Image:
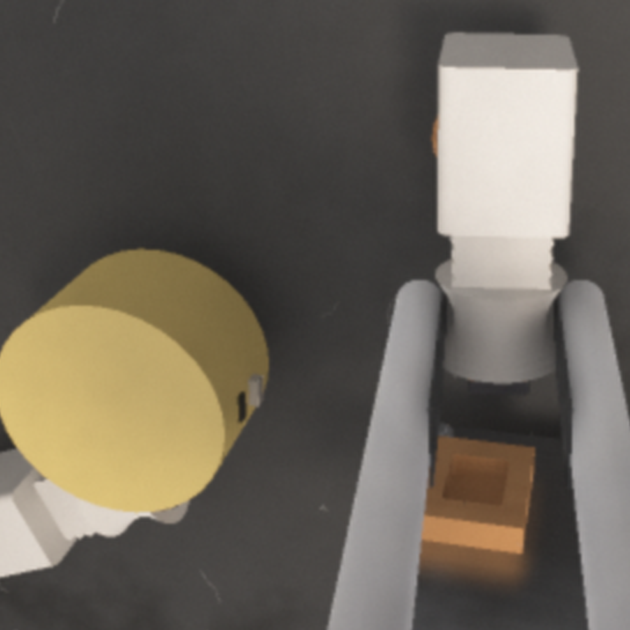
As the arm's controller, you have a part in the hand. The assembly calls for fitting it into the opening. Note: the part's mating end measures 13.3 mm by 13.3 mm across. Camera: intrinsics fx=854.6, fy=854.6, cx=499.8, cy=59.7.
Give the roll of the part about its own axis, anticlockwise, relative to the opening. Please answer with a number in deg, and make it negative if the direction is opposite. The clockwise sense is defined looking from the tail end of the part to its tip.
+8
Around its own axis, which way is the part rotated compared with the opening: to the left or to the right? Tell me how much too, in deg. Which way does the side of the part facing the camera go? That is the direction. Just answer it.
right, 8°
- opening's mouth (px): (476, 479)
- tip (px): (498, 376)
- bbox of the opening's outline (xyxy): [441, 453, 509, 506]
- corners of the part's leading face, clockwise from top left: (471, 357), (525, 359), (527, 395), (469, 394)
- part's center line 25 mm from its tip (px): (501, 277)
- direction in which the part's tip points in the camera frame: [-0.02, 0.96, 0.29]
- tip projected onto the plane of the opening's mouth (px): (495, 476)
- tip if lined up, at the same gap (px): (478, 377)
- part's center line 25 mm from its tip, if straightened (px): (501, 277)
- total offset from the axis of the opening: 5 mm
